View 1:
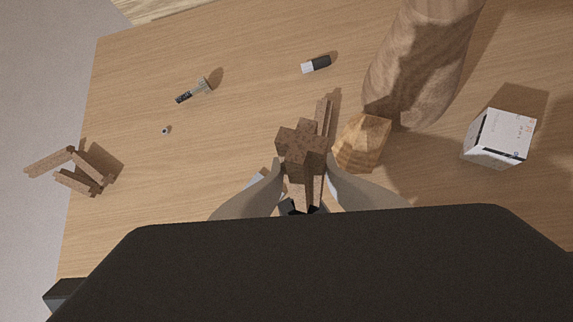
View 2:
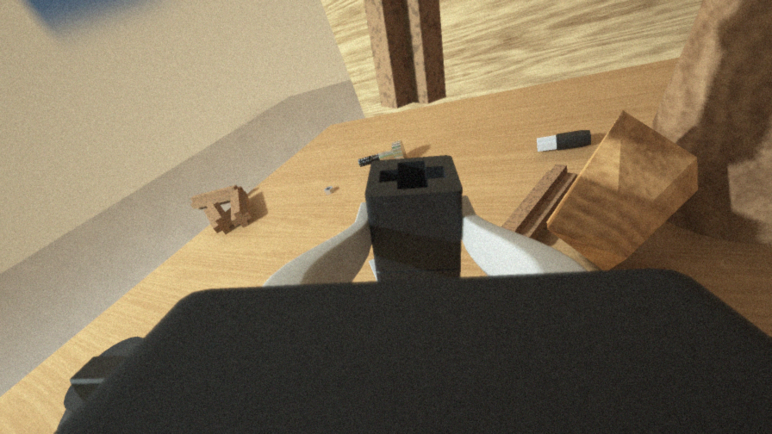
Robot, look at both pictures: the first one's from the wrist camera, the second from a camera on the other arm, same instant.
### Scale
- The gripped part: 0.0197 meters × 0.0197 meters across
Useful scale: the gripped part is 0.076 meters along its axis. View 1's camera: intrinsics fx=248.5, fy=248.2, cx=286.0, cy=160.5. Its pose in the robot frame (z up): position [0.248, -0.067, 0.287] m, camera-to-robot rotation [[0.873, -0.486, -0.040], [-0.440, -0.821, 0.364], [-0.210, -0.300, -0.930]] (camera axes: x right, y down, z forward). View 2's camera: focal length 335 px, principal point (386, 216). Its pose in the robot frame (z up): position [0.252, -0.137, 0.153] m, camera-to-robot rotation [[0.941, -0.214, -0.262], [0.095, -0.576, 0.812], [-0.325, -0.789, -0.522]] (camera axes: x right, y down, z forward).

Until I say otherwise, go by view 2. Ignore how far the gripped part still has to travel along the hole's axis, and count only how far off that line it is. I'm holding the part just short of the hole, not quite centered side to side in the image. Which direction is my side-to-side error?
Rightward.

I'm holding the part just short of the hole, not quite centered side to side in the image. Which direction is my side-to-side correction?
Leftward.

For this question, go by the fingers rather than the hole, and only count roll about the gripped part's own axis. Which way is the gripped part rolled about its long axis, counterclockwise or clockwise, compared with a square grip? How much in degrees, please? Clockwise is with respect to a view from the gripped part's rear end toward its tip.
22° clockwise

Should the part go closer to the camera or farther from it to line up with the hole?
Closer

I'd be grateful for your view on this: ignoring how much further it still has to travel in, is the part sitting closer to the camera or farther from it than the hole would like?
farther

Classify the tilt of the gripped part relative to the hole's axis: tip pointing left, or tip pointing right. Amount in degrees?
4° right
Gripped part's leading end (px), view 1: (306, 197)
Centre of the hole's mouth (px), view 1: (303, 210)
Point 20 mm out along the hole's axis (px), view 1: (304, 202)
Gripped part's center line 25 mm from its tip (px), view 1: (304, 184)
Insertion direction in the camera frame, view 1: [0.04, 0.46, 0.89]
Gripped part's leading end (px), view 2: (413, 98)
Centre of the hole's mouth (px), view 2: (411, 173)
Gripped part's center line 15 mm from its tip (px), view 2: (407, 44)
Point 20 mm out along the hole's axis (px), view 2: (408, 114)
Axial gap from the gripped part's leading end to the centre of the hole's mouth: 2.42 cm
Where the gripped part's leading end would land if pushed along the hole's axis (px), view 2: (417, 171)
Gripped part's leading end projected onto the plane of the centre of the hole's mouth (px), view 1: (304, 207)
